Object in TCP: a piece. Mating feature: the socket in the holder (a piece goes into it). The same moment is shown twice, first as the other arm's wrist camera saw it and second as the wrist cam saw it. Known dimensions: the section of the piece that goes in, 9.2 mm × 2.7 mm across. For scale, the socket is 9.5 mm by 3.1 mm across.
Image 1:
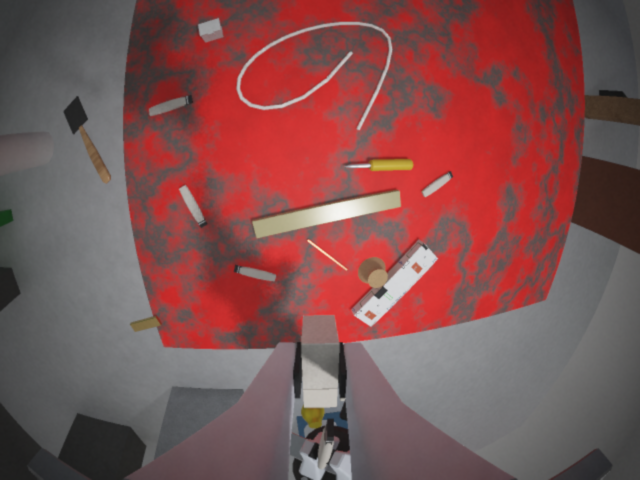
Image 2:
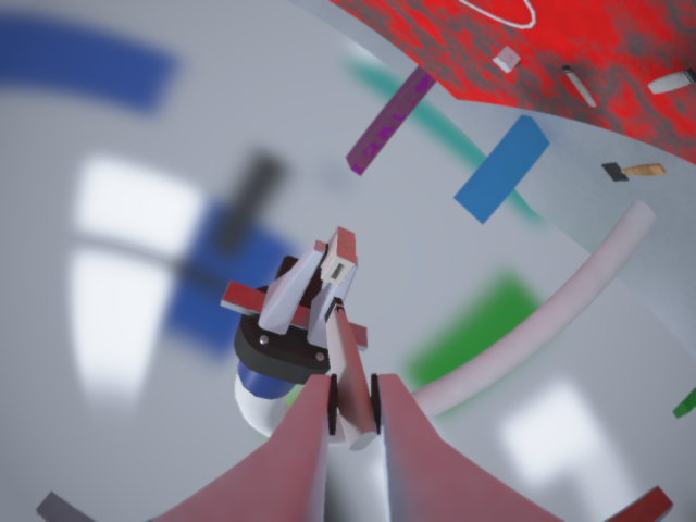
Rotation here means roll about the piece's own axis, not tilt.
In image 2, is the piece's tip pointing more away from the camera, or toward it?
Away
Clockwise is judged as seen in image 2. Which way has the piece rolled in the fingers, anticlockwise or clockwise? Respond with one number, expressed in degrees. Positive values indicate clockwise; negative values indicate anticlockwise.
26
